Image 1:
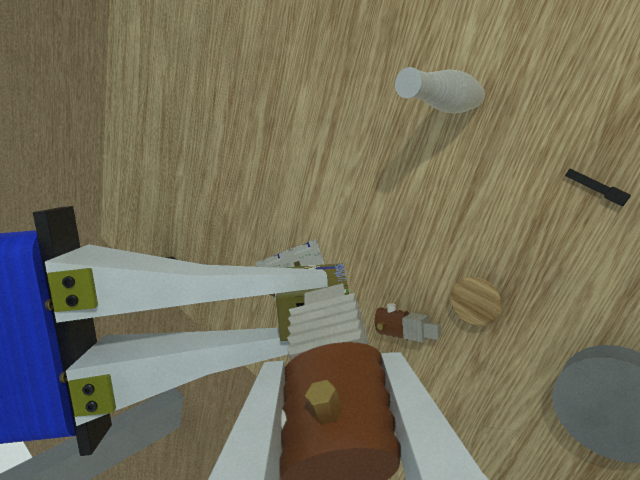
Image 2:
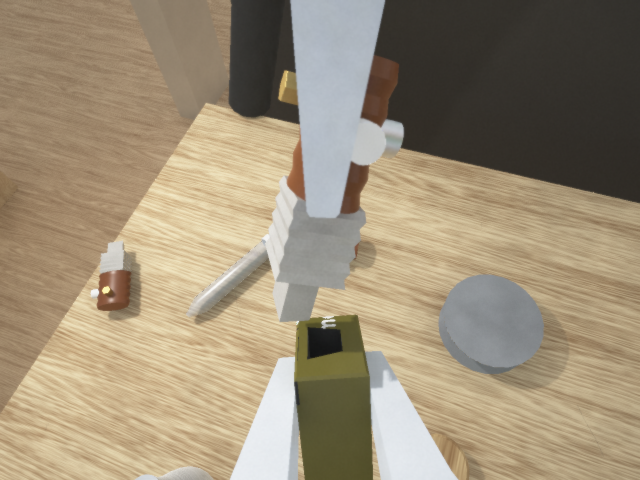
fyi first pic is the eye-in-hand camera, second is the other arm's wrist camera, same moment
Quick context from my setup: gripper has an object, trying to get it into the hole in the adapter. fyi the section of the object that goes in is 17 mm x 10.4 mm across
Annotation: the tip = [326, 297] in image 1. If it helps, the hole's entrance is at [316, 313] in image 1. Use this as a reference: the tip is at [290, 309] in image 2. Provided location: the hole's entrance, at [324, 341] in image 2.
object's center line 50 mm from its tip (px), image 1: [333, 387]
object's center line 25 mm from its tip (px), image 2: [309, 240]
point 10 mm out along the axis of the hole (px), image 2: [322, 314]
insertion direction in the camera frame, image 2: [0.07, 0.93, 0.36]
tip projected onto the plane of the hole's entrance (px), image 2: [293, 333]
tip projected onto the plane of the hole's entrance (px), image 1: [326, 290]
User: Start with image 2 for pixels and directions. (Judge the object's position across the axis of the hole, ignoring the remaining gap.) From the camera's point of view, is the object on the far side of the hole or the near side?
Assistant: The far side
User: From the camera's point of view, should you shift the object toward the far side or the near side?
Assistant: The near side
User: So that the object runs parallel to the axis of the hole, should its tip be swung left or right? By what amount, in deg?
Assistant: right, 18°
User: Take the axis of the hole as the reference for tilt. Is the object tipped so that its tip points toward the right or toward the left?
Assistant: Its tip points toward the left.
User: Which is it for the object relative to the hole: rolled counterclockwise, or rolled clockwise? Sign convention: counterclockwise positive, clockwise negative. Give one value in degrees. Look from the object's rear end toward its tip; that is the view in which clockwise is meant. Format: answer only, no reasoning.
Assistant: 12
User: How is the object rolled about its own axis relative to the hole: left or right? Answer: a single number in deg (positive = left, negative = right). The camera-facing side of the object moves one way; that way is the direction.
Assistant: -12
